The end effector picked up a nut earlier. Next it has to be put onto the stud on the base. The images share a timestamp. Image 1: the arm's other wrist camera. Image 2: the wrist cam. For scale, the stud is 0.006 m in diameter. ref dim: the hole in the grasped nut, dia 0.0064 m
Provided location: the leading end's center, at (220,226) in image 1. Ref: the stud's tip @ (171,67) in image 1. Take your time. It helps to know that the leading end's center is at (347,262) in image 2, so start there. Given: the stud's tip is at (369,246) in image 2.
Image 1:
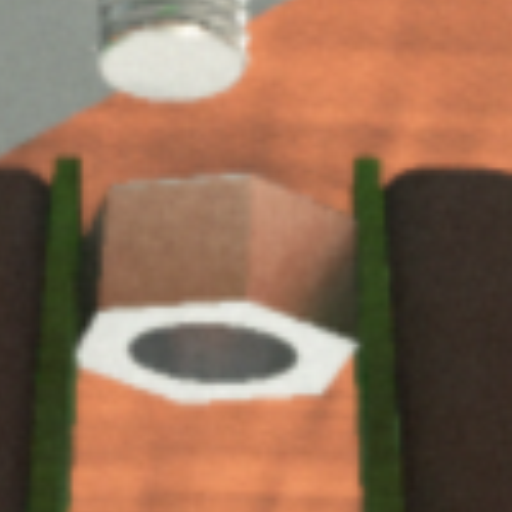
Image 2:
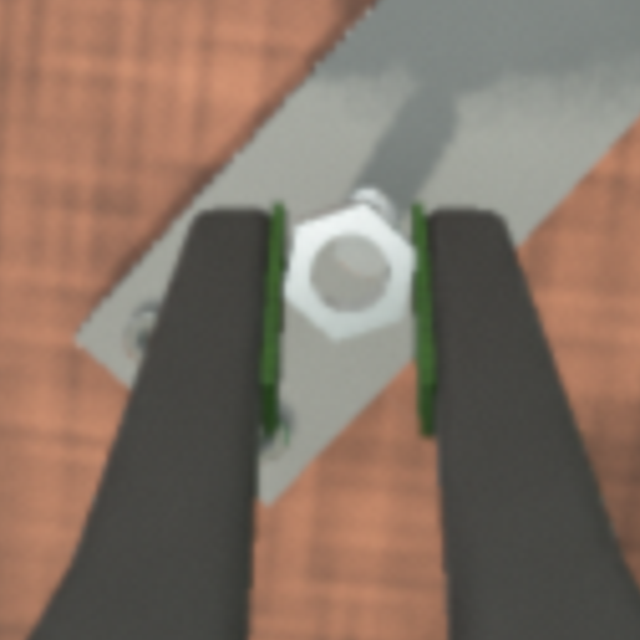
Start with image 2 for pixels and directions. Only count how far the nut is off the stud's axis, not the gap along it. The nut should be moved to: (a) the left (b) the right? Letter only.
b
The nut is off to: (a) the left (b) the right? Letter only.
a
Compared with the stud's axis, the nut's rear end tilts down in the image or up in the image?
up
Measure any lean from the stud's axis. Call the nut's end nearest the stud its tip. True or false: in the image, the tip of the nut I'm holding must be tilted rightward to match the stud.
True
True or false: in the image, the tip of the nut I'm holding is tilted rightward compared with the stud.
False
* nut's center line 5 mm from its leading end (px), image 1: (213,351)
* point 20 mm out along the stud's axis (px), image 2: (372,307)
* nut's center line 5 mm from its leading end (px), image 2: (350,273)
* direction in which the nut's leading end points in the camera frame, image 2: [-0.08, -0.05, 1.00]
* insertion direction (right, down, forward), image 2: [-0.03, -0.11, 0.99]
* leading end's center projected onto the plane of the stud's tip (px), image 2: (347,244)
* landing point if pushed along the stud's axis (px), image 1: (220,69)
